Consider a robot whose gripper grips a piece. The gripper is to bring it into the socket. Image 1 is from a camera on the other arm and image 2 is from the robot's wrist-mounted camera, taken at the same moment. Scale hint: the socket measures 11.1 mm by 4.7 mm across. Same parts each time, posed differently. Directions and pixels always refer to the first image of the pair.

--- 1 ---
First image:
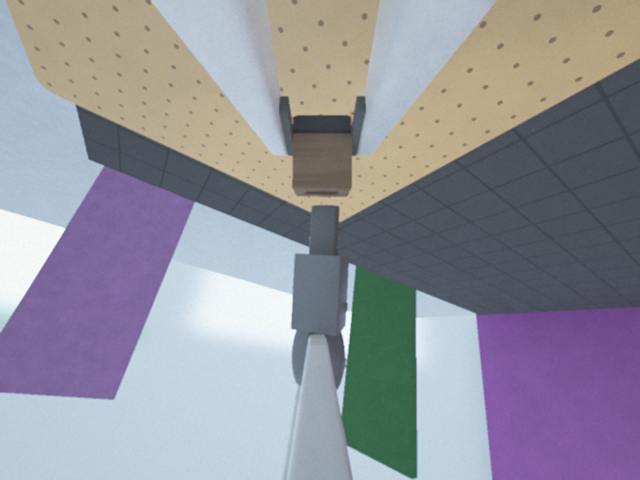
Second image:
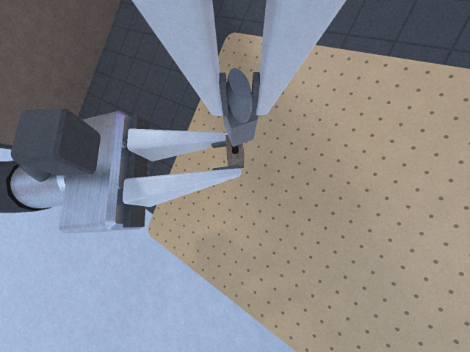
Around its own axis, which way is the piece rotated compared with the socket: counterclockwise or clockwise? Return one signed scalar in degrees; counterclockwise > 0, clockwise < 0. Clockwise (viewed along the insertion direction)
+17

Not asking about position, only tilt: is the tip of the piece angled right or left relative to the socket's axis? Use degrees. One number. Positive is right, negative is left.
+3

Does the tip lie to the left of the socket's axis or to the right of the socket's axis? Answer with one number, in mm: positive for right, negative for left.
+1.2

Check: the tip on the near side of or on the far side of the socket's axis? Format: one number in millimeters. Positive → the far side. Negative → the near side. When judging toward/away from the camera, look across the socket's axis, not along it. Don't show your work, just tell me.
+2.7

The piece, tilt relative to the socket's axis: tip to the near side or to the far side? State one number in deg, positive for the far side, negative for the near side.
0

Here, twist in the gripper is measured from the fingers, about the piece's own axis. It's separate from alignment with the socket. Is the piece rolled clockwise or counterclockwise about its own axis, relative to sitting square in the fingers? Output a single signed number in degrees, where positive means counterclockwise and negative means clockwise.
+21

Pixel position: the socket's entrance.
[321, 193]

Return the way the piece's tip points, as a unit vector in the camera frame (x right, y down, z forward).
[0.05, -1.00, 0.05]

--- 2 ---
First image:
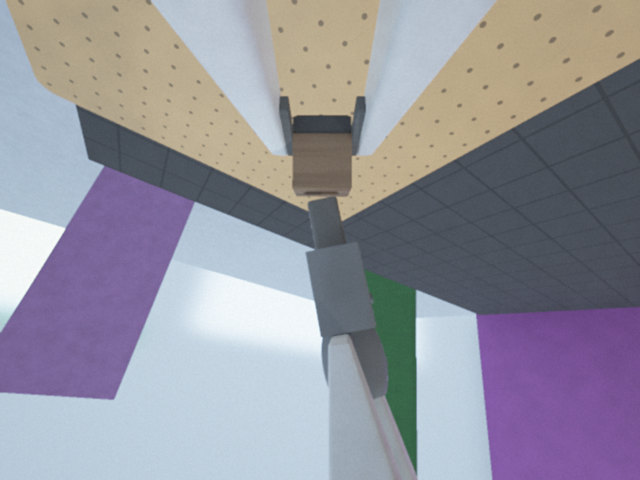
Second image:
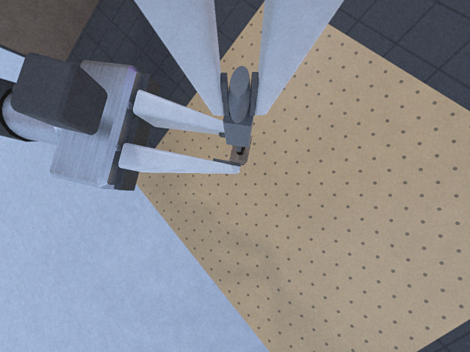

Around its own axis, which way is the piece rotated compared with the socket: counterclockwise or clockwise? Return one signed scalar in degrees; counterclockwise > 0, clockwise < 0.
+2

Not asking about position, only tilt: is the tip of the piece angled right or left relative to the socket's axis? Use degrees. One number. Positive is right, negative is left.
-11

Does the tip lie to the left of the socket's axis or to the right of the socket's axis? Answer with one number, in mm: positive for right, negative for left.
0.0

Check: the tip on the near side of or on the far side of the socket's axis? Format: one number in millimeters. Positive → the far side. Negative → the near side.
-1.5

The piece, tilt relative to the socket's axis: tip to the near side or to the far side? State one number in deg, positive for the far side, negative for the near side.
+8

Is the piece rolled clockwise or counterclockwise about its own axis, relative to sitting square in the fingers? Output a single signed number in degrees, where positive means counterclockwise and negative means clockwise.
-10

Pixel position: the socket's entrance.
[321, 193]

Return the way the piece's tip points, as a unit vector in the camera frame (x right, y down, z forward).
[-0.18, -0.96, 0.19]
